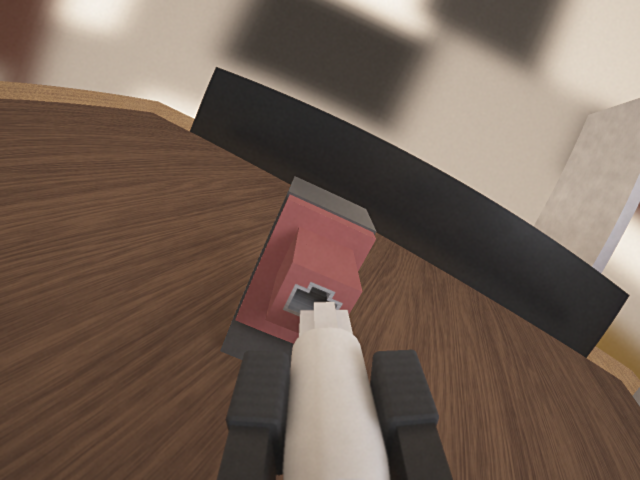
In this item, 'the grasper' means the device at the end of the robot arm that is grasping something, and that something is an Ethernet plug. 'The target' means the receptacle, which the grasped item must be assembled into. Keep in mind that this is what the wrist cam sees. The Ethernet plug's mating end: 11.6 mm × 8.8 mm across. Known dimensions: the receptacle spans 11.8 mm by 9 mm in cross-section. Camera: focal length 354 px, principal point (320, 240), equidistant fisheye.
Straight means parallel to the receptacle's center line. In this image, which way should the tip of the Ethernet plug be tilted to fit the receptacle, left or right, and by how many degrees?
Right, 1.5 degrees
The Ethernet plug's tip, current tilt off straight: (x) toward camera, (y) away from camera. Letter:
y
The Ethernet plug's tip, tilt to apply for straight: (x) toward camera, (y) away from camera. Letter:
x
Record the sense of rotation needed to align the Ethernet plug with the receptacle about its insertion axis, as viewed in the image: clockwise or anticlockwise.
clockwise
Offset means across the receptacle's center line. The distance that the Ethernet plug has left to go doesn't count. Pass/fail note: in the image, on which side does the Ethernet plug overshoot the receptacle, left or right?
Right
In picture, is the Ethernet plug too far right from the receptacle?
Yes
